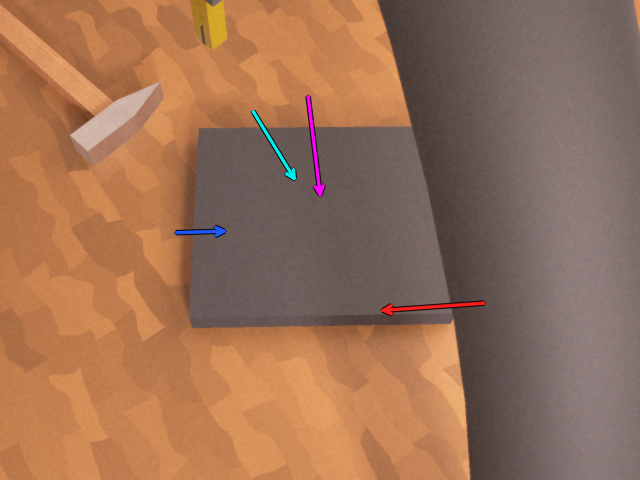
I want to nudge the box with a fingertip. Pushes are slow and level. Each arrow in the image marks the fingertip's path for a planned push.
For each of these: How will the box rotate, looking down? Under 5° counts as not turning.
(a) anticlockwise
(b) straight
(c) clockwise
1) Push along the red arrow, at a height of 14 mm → c
